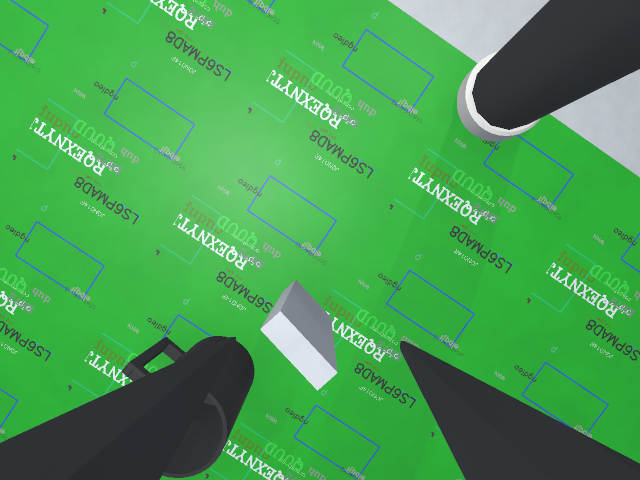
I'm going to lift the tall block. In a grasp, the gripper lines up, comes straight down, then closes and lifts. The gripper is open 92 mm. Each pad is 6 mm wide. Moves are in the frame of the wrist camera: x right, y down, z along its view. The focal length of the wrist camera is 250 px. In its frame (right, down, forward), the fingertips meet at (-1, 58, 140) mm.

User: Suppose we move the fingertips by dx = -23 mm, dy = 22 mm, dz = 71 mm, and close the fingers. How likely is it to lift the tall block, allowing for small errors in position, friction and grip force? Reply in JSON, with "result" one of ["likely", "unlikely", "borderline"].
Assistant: {"result": "likely"}

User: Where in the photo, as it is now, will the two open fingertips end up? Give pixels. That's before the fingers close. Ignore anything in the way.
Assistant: (236, 333) and (345, 335)

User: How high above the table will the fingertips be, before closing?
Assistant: 84 mm

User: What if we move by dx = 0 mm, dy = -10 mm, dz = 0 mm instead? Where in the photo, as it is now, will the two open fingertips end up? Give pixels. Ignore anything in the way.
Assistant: (235, 323) and (400, 327)

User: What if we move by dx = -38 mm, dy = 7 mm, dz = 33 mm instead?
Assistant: (197, 332) and (330, 335)

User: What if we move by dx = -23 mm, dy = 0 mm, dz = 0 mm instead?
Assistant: (194, 340) and (359, 344)

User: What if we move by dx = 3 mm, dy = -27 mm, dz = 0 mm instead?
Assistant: (240, 293) and (405, 297)

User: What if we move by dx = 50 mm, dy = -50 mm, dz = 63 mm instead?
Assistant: (322, 248) and (436, 251)

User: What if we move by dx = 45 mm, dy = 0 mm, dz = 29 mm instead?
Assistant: (316, 323) and (453, 327)

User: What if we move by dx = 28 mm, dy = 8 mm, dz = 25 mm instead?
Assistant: (291, 338) and (430, 341)

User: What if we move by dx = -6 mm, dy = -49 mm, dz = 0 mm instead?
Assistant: (225, 253) and (390, 257)
